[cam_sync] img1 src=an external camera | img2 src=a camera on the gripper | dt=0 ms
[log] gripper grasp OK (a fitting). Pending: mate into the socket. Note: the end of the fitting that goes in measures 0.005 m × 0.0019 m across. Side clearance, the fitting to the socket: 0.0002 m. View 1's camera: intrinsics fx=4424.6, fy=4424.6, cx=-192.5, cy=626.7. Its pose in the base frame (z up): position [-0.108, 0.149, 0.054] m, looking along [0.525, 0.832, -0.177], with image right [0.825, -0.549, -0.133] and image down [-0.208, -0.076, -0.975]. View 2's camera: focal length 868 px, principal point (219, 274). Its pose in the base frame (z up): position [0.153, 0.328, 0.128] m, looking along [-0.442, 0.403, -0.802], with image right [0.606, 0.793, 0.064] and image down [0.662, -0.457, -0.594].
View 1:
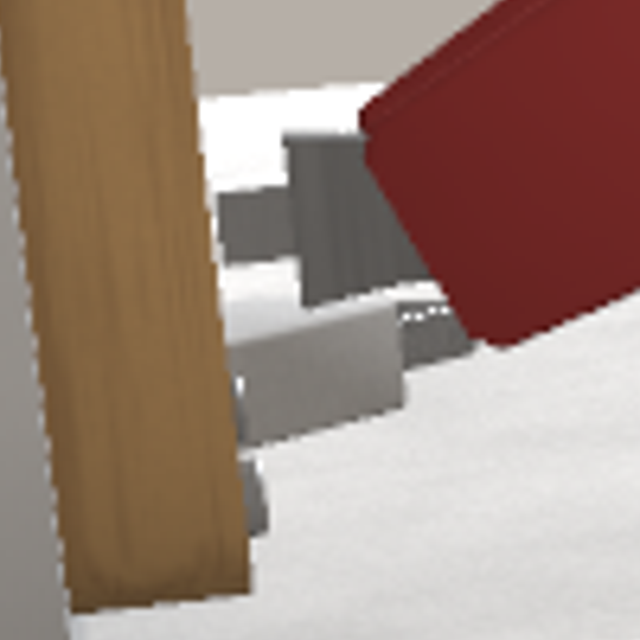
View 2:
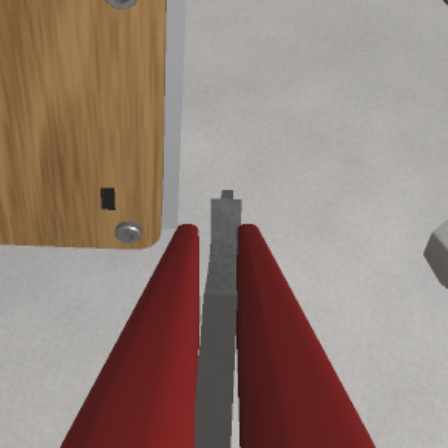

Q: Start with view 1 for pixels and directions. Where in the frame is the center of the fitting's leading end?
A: (218, 230)

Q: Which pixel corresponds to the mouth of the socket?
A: (210, 299)

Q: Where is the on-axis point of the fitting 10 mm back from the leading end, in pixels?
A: (362, 212)

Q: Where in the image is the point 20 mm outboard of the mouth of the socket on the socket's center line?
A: (517, 261)

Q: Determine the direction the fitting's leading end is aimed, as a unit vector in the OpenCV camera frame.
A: [-0.98, 0.11, 0.14]

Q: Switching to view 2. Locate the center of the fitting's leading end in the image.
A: (227, 199)

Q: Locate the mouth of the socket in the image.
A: (107, 198)

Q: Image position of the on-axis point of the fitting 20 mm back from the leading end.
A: (221, 300)

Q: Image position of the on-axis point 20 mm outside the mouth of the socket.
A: (98, 298)

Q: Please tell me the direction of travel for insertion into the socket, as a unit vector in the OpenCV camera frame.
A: [0.00, -0.80, 0.60]

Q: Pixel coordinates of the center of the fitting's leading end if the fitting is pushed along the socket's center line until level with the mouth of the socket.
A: (227, 193)

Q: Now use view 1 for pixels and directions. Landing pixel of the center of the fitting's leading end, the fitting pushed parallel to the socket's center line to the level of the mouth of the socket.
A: (199, 232)

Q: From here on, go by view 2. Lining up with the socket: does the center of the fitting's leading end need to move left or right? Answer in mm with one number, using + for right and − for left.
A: -19.4

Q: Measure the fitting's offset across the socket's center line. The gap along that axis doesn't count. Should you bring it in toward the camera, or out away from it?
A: Out away from it

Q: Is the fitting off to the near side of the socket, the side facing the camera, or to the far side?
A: near
